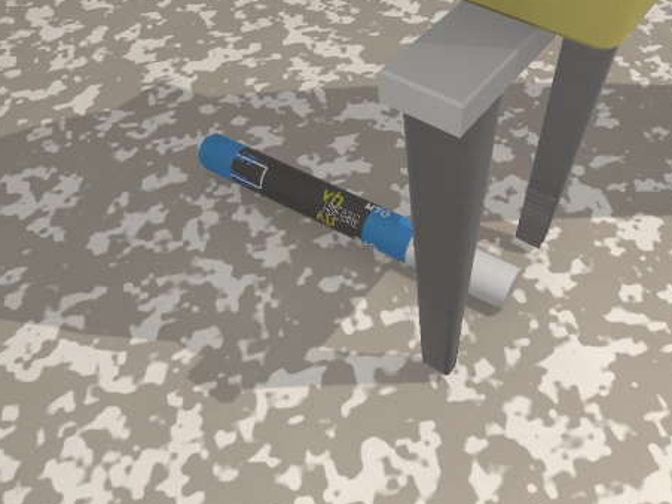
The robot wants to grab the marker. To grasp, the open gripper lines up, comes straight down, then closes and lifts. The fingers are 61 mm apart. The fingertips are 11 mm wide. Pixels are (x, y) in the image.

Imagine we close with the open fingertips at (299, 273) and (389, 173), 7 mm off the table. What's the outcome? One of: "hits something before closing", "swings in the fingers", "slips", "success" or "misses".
success
